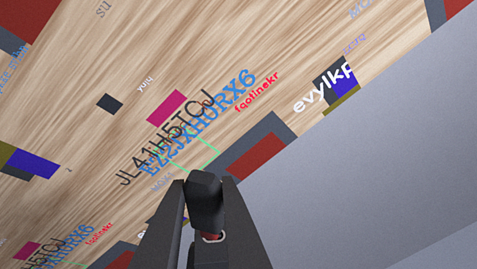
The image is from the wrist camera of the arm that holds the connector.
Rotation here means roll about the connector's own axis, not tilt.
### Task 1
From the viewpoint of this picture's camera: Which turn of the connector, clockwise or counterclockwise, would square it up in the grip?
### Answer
Counterclockwise
